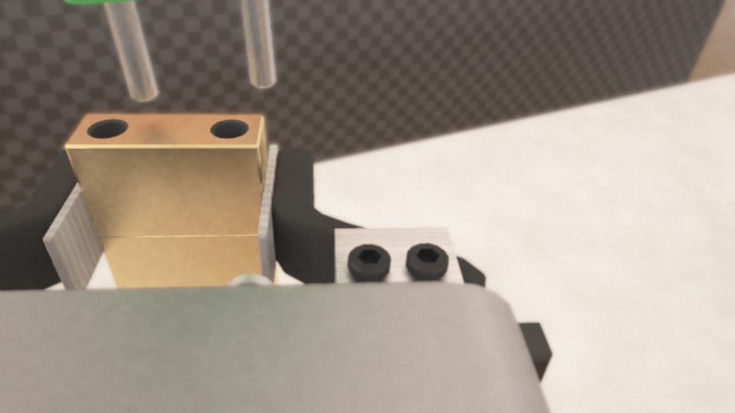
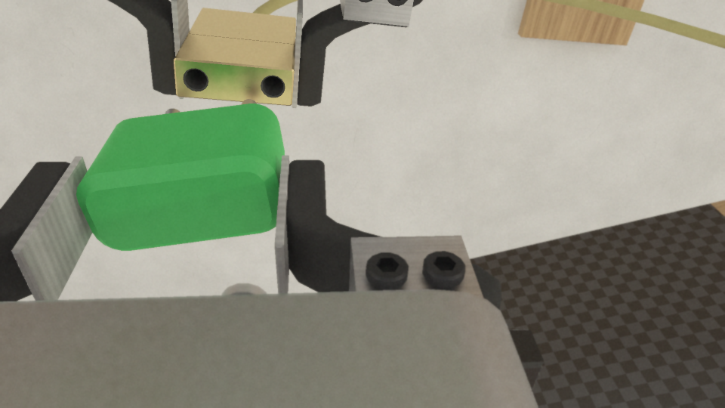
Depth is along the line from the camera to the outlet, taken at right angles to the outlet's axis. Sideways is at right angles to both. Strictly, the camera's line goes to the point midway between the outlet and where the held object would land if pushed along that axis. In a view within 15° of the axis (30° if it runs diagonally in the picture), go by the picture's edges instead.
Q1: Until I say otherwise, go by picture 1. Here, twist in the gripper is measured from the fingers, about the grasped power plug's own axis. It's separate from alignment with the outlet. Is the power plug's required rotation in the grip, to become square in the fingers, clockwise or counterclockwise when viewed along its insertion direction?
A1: Clockwise

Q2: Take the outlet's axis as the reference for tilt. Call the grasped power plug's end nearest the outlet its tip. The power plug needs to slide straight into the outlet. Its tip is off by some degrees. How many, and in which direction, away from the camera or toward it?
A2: 2 degrees, away from the camera.

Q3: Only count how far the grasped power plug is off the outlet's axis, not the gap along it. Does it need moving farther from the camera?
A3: No.

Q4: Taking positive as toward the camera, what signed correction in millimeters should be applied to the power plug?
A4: +4.6 mm

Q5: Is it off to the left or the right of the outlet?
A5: right

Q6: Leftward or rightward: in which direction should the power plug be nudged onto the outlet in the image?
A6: Leftward

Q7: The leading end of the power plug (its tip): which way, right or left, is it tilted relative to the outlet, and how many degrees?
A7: Right, 2°

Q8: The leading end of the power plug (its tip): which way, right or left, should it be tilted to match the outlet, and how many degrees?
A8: Left, 2°

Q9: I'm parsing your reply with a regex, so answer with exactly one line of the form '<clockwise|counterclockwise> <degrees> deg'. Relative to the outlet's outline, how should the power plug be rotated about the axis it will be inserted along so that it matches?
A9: clockwise 12 deg
